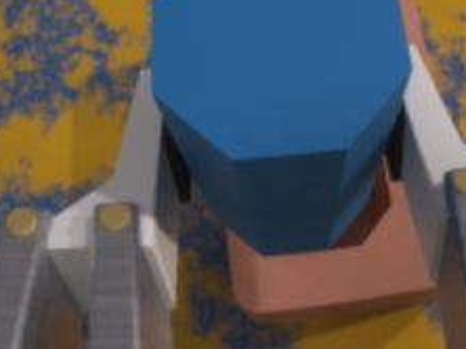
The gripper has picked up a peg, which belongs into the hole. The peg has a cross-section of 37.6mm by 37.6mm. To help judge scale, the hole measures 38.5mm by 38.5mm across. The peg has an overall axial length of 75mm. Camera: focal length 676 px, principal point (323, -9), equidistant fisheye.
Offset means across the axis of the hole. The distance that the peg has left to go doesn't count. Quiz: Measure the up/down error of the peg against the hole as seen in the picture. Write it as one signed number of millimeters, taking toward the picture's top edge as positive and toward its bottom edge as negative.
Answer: -9.2 mm

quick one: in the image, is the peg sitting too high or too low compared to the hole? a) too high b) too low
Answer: b

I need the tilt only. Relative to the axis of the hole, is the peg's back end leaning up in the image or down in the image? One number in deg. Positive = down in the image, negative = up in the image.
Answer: 0

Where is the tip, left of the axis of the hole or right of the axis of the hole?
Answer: Left

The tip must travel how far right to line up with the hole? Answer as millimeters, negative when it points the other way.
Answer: 10.4

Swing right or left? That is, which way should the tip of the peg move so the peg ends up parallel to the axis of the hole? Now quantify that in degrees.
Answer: Right, 1 degree

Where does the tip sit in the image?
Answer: (287, 180)

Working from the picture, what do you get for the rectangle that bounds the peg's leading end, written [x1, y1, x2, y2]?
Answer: [210, 108, 365, 256]

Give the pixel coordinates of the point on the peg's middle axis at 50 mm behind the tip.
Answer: (281, 101)

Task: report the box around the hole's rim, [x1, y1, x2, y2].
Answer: [261, 129, 390, 252]

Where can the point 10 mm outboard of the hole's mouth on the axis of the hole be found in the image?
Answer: (326, 179)

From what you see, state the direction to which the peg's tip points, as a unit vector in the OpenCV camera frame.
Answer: [-0.03, 0.54, 0.84]

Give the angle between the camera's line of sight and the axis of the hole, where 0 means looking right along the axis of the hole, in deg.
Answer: 16 degrees

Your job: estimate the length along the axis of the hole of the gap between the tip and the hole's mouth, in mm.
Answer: 39.2 mm

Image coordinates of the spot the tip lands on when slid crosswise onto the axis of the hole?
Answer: (329, 145)

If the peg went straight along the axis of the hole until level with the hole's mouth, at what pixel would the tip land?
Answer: (291, 217)

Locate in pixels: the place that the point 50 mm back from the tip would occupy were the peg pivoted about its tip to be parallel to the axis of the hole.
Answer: (279, 99)
